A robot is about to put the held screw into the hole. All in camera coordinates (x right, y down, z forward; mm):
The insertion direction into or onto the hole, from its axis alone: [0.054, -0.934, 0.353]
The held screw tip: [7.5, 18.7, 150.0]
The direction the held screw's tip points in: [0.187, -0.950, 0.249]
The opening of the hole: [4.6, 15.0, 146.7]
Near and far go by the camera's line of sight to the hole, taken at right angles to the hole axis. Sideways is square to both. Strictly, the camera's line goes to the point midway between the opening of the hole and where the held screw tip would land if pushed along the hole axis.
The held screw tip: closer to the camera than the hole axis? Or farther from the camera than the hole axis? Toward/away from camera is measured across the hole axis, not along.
farther
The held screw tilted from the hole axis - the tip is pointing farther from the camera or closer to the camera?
closer
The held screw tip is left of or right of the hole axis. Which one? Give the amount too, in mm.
right, 2.9 mm
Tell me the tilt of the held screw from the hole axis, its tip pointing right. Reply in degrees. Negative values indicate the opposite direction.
8
